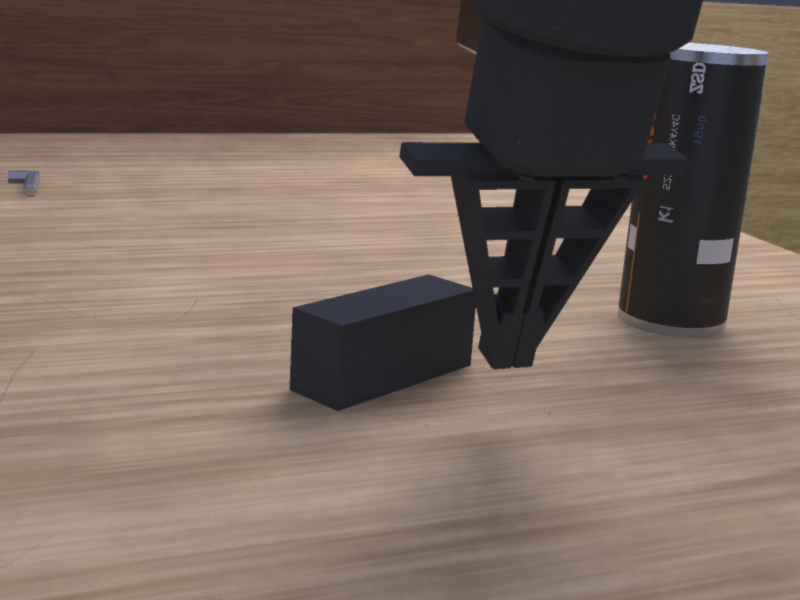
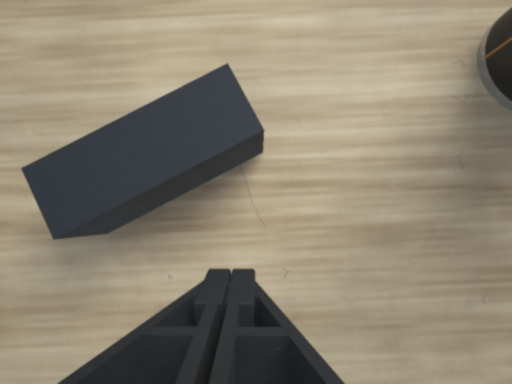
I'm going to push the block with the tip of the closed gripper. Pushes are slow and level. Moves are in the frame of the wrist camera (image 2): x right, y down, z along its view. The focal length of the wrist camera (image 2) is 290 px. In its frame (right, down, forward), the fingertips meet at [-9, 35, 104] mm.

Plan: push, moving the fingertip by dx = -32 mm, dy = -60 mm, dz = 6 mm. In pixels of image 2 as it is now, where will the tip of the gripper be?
[149, 124]

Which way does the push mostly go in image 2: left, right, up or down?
up

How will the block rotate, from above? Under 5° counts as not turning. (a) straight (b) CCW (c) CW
b
